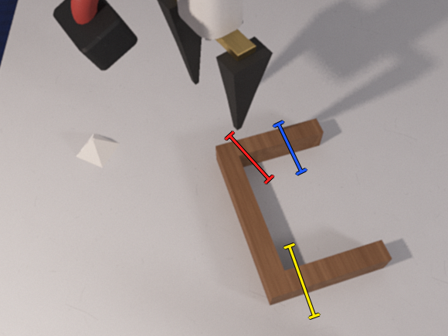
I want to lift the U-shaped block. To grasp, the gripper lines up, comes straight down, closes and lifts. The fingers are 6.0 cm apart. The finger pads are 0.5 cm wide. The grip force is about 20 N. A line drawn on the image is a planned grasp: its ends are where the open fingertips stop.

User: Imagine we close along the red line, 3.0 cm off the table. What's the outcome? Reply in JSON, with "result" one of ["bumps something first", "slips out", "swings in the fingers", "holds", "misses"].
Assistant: {"result": "misses"}
